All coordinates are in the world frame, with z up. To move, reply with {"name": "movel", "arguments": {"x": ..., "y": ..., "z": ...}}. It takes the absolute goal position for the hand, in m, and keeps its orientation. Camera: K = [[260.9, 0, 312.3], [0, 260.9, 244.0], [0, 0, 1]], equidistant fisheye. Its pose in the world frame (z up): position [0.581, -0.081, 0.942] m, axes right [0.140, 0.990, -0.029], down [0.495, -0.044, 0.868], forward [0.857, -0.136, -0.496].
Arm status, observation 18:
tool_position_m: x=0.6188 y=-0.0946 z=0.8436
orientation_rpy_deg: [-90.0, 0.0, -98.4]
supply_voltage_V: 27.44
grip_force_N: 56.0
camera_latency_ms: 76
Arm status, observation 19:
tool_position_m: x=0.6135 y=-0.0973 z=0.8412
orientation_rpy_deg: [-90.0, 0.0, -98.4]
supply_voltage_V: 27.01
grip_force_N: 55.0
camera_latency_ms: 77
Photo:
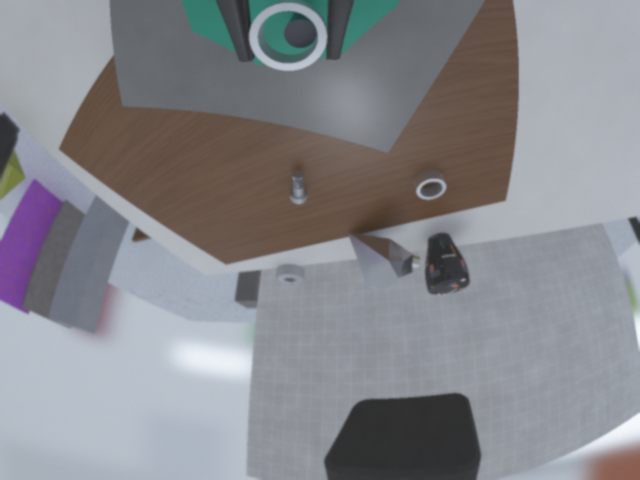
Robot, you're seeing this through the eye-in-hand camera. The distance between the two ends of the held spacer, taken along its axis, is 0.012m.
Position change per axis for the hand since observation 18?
x=-0.0053 y=-0.0027 z=-0.0024
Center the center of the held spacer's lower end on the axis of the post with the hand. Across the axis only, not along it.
{"name": "movel", "arguments": {"x": 0.6155, "y": -0.0940, "z": 0.8412}}
